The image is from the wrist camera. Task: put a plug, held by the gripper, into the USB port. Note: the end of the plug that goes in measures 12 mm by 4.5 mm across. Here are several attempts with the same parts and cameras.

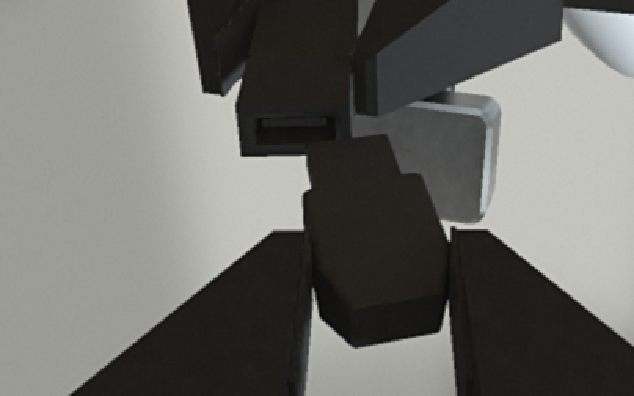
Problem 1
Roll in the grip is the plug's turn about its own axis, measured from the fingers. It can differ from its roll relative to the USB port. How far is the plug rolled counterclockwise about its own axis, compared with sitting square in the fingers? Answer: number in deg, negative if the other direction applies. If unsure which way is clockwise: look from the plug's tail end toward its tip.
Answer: 0.1

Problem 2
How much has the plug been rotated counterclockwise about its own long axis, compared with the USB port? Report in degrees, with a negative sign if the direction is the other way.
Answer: -1.4

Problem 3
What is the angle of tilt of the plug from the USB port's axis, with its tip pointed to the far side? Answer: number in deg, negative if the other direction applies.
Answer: 1.9

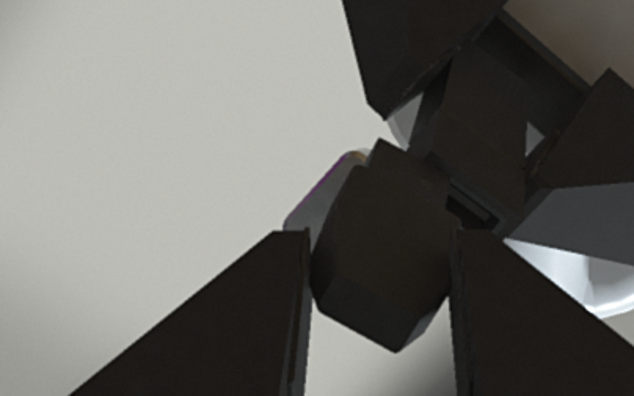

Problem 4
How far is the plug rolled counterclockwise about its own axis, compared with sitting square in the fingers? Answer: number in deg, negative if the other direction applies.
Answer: -26.3

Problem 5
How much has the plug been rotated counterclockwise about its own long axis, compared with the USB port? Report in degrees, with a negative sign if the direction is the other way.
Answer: 9.4

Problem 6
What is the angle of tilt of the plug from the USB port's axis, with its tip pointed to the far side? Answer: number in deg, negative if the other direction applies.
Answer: 0.0

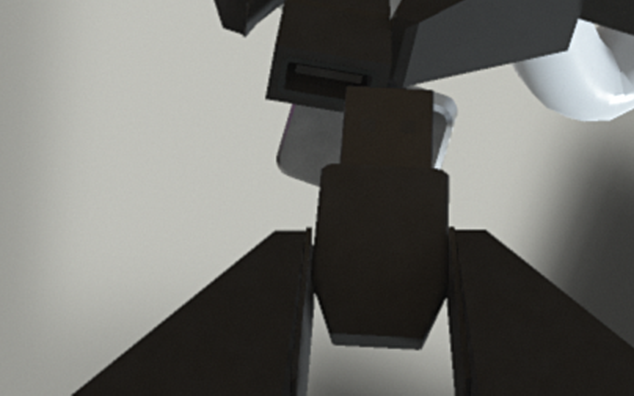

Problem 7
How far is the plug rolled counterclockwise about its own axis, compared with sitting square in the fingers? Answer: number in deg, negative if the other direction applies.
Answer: 0.9

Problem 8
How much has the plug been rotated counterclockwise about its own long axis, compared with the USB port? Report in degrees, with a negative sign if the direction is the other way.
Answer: 11.6

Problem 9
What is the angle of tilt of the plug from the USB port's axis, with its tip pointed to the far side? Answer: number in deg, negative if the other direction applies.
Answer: -29.0

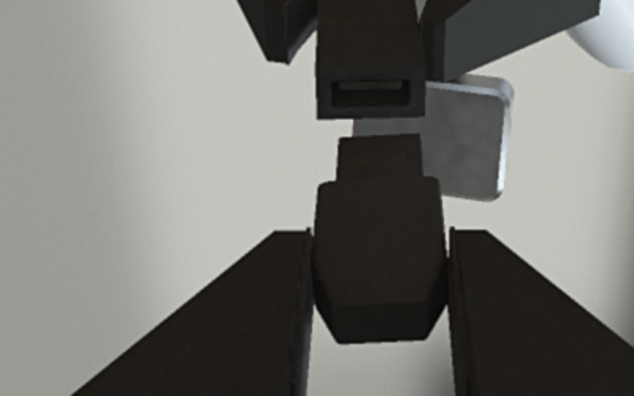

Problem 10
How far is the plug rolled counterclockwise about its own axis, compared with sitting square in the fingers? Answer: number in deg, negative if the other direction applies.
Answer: 3.5

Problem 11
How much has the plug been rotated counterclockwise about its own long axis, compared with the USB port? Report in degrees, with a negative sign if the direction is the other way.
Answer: 3.5

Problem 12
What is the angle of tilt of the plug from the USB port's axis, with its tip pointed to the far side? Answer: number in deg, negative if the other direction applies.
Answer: 0.1

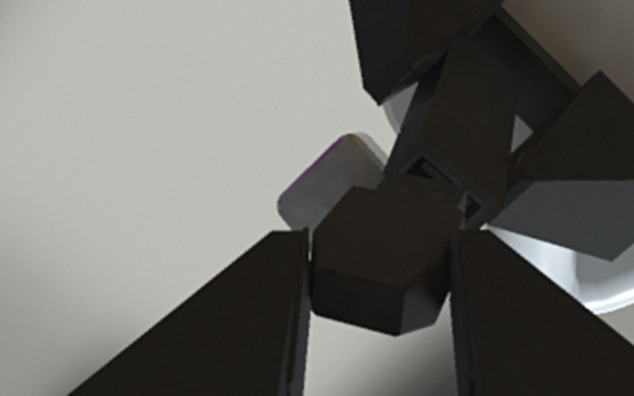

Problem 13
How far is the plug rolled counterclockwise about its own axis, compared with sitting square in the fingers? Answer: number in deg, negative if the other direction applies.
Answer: -5.4

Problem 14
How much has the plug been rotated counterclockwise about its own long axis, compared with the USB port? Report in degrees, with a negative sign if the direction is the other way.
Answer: 36.0

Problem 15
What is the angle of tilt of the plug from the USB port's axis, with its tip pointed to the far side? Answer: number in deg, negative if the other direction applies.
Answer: 7.9

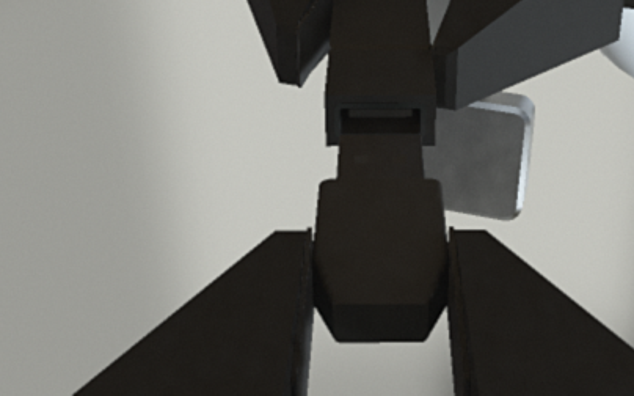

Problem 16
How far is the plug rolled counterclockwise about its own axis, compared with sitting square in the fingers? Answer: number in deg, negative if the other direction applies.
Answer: 0.0

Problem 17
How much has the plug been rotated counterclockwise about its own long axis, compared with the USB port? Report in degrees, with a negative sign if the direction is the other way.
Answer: 0.0

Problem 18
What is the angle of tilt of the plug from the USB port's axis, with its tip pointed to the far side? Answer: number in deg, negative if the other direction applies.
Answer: 0.0

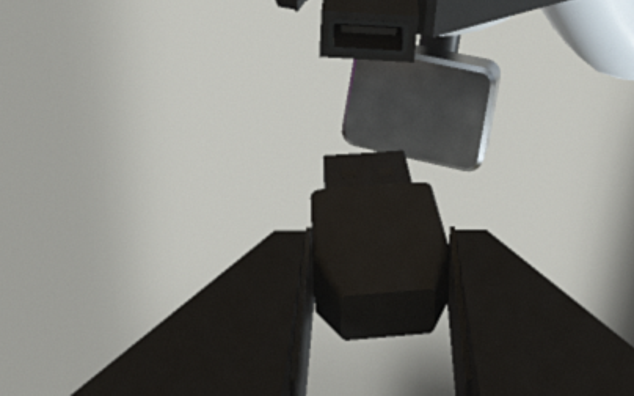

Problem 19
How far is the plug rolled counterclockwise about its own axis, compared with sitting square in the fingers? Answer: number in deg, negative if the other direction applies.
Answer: 0.4

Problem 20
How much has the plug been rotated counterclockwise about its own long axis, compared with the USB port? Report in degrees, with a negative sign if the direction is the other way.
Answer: 4.1

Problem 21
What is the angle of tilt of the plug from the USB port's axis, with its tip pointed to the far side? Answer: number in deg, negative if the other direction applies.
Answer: 8.0

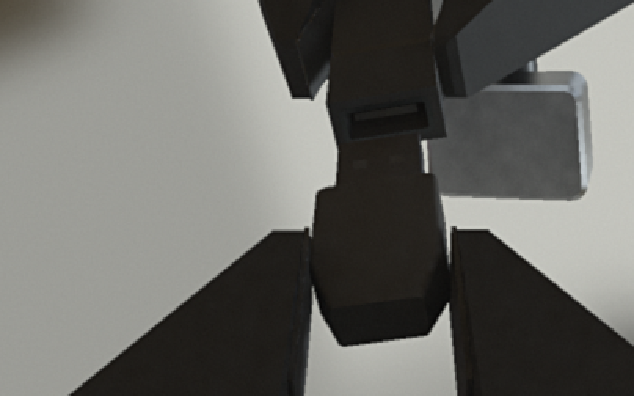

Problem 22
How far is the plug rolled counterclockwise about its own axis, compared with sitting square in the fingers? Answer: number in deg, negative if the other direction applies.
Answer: 10.1

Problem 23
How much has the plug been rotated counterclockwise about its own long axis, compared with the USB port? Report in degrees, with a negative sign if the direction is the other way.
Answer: -0.6

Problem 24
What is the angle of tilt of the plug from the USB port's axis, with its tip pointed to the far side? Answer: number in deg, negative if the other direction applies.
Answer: 1.0
